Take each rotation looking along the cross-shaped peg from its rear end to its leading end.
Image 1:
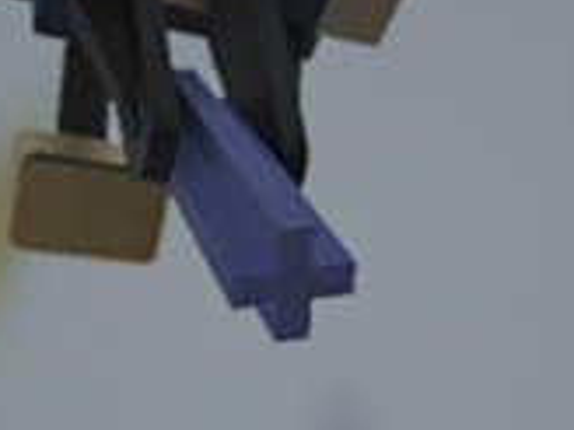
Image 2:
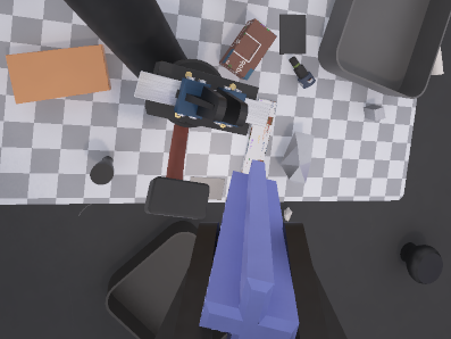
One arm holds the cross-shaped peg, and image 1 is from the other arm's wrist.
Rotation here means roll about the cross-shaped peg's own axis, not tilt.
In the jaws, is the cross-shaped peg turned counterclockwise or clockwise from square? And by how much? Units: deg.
clockwise, 14 deg
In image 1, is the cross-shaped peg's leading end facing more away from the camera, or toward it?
toward
